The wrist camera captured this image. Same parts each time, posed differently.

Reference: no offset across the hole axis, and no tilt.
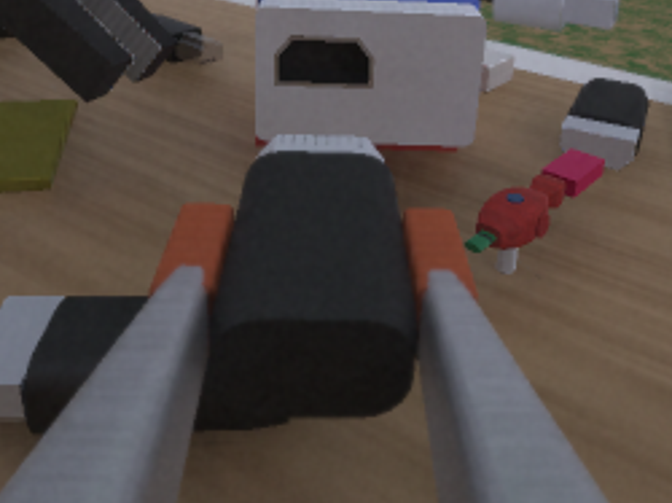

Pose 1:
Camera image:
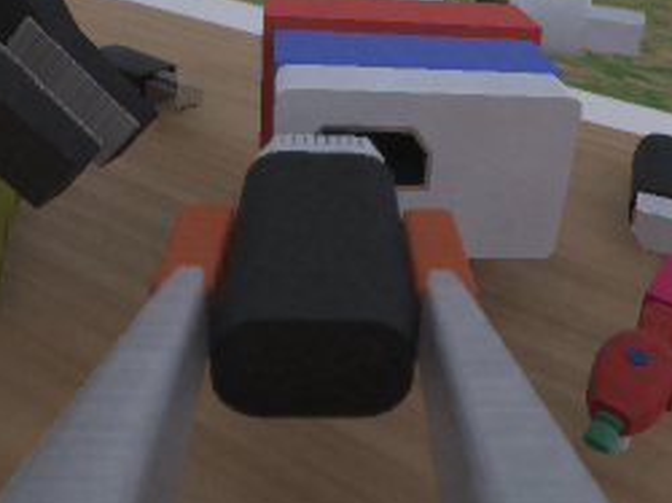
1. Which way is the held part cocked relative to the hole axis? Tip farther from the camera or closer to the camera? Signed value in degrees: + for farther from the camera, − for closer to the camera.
2

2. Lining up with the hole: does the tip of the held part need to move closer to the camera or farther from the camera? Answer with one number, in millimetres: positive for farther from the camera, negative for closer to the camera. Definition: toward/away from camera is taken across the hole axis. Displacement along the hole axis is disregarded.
3.4
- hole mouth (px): (366, 158)
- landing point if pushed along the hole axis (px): (319, 149)
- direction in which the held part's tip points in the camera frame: [-0.06, -0.35, 0.94]

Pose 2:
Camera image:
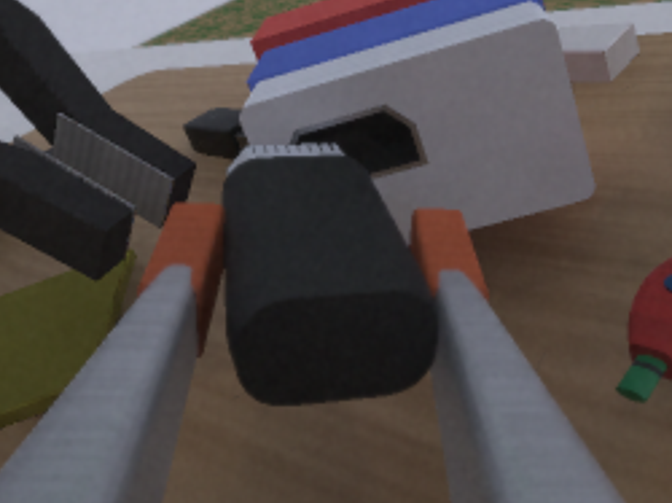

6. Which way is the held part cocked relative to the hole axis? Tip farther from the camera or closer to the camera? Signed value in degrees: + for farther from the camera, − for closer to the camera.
7

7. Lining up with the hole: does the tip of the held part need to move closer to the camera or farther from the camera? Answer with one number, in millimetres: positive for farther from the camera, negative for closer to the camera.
-5.1
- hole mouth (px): (351, 150)
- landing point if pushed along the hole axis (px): (293, 163)
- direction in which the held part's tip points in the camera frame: [-0.22, -0.27, 0.94]

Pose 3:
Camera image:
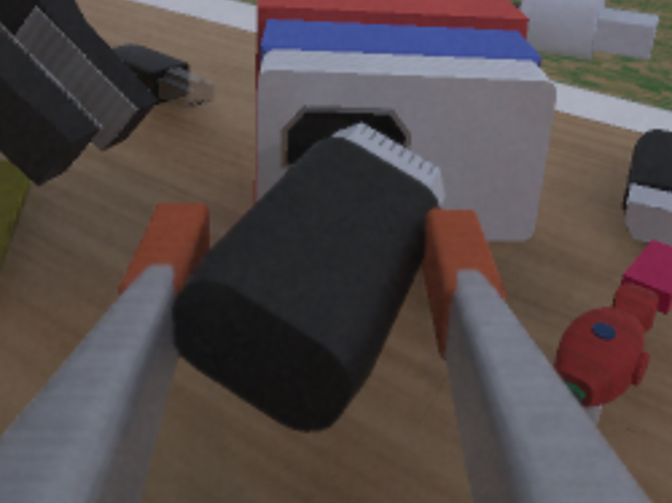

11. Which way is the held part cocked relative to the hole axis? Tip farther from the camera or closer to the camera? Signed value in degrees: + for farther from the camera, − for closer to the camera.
4
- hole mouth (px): (346, 139)
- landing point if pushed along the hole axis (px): (382, 136)
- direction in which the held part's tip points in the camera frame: [0.30, -0.31, 0.90]

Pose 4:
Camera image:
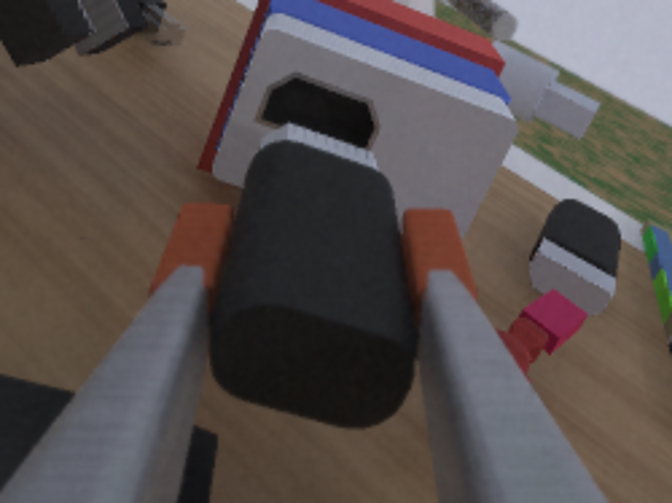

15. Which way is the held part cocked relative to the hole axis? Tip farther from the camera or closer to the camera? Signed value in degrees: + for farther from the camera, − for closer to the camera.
0

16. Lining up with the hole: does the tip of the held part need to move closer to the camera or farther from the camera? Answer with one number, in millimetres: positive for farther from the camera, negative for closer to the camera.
0.0
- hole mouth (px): (322, 114)
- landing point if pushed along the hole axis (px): (322, 114)
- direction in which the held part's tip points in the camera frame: [-0.06, -0.34, 0.94]

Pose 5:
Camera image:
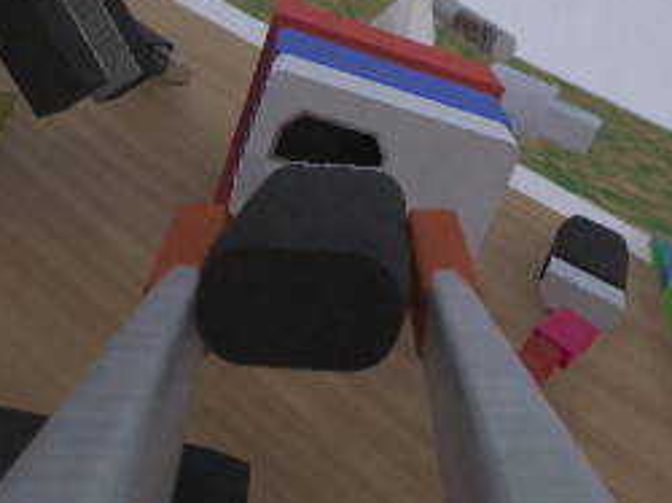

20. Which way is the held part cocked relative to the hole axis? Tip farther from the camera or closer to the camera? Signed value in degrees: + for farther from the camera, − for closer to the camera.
13

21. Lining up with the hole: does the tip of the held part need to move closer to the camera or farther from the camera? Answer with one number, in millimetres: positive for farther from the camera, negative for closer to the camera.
2.5
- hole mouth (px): (331, 148)
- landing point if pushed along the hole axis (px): (334, 137)
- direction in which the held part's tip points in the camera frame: [0.03, -0.10, 0.99]

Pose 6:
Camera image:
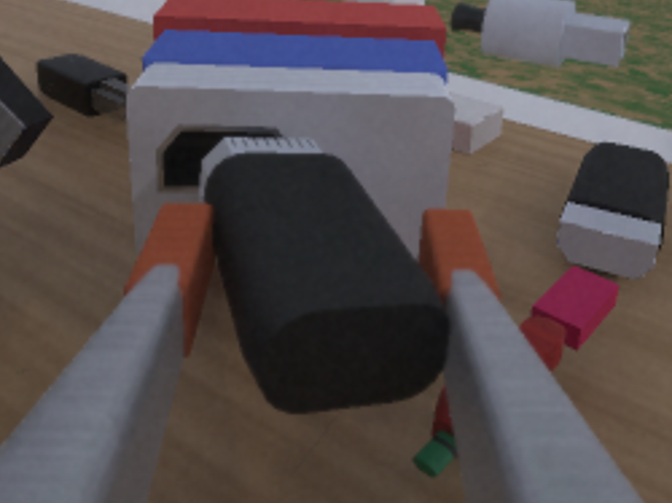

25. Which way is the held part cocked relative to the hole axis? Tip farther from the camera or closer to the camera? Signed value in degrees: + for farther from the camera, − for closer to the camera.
5

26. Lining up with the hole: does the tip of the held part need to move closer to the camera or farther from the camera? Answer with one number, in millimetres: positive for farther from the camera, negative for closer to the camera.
2.3
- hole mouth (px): (227, 160)
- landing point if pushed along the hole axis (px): (267, 157)
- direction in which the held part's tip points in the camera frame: [-0.34, -0.32, 0.88]

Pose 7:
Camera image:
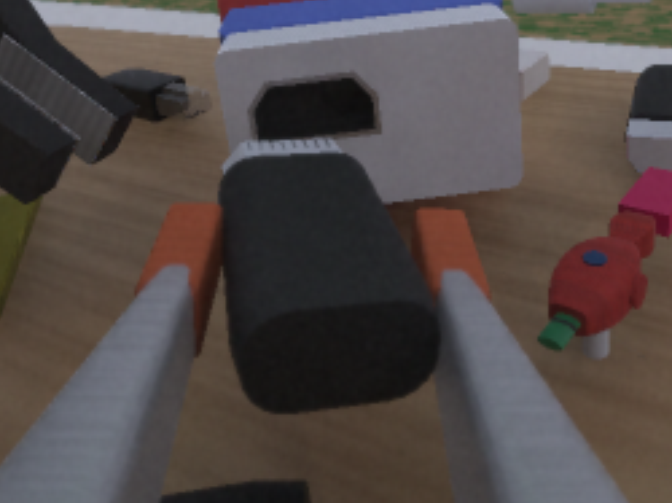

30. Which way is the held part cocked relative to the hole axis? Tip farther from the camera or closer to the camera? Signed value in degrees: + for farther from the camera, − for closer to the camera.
2

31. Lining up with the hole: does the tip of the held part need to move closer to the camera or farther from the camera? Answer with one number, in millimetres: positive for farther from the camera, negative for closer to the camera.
-5.9
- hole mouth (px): (313, 109)
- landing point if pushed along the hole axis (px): (289, 137)
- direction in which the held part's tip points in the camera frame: [-0.24, -0.31, 0.92]
